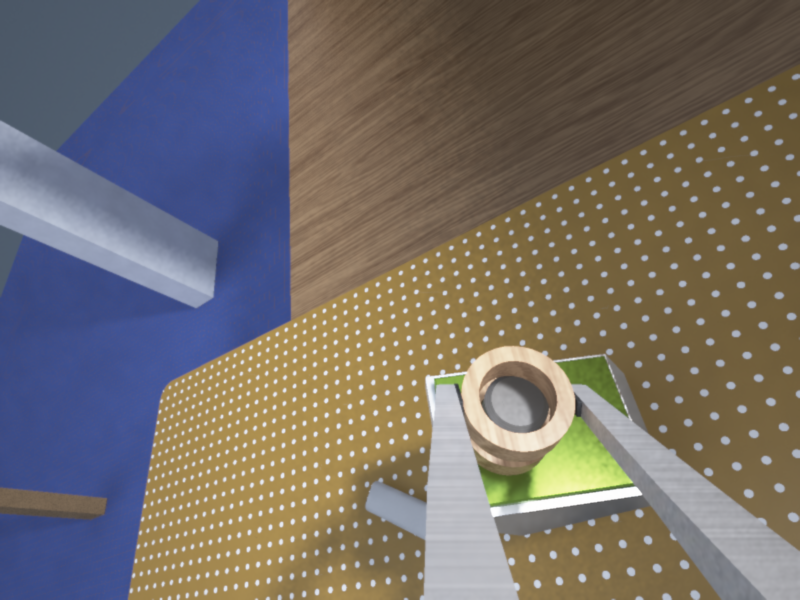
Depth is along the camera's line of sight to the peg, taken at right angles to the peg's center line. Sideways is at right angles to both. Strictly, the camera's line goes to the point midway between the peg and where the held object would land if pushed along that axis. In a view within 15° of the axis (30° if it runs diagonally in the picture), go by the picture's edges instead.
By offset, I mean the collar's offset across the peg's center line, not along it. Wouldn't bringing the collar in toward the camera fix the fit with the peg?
No
